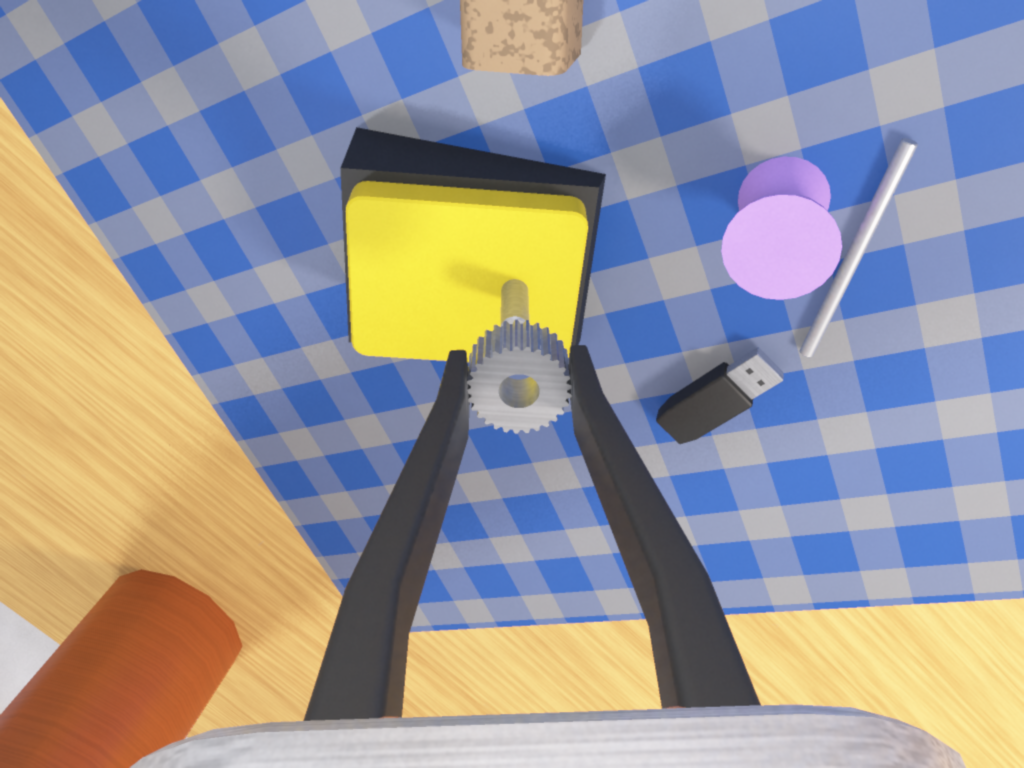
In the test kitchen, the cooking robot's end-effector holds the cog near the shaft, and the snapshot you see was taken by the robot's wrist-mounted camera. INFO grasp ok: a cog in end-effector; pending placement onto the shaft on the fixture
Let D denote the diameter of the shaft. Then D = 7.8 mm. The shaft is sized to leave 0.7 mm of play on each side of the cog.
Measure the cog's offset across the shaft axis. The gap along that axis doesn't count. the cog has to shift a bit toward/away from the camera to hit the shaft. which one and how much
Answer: away, 8.2 mm
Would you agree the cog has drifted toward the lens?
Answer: Yes
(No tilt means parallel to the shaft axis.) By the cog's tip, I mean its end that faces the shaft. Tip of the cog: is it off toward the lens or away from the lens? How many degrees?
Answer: Away from the lens, 3°
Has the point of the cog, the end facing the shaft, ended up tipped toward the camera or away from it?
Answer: Away from it
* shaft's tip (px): (514, 330)
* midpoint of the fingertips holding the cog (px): (518, 370)
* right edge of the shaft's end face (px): (527, 330)
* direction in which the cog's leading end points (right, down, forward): [0.00, -0.56, 0.83]
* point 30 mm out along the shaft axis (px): (515, 400)
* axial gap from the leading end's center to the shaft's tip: 26.5 mm
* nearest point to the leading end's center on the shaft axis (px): (515, 391)
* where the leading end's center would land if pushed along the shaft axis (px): (518, 303)
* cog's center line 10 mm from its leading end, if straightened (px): (519, 389)
